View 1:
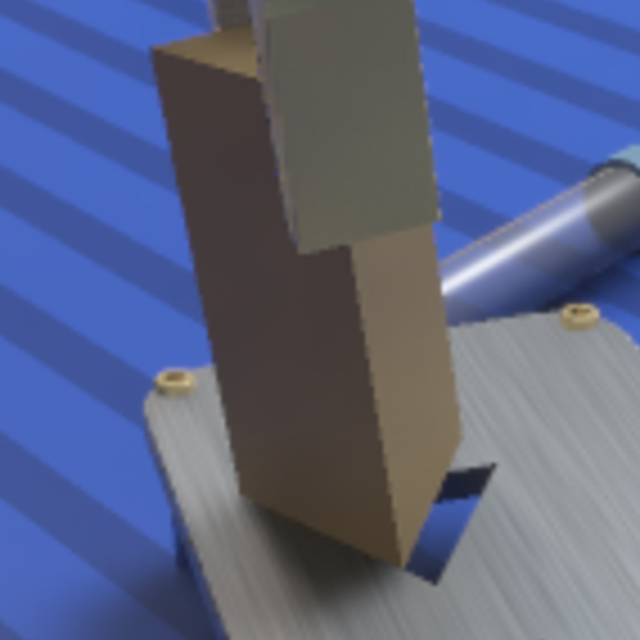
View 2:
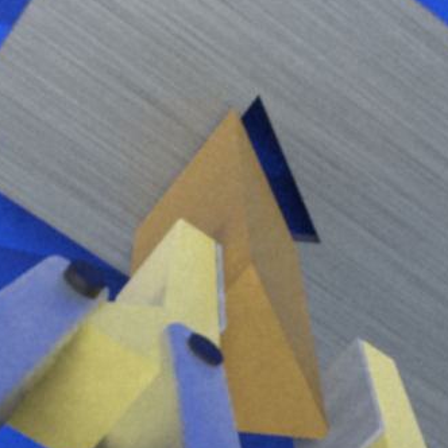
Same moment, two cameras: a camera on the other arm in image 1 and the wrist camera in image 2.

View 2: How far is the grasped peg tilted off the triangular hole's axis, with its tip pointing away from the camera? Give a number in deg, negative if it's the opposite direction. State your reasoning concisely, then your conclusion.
If it were straight, the grasped peg would be seen about 18° from end-on
It's seen about 23° from end-on
Its back end leans 23 - 18 = 5° further from the camera, so its tip points nearer to the camera
Answer: -5
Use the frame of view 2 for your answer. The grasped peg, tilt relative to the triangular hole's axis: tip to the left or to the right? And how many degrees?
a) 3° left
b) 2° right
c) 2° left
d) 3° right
d
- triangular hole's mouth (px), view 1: [399, 515]
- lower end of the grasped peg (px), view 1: [368, 498]
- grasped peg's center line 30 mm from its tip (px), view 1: [331, 283]
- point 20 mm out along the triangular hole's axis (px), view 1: [391, 369]
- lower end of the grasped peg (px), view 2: [221, 197]
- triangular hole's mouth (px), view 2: [245, 190]
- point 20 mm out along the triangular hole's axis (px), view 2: [255, 227]
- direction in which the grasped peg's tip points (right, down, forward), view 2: [0.03, -0.50, 0.87]
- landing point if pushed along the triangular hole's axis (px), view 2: [221, 195]
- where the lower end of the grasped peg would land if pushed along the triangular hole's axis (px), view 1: [368, 508]
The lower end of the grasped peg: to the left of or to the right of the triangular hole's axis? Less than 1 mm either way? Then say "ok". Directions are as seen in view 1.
left
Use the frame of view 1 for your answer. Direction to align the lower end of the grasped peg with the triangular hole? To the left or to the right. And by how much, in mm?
right, 3.8 mm
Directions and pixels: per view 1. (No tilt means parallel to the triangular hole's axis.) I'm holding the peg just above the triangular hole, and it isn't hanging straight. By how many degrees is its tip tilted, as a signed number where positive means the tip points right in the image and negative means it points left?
5°
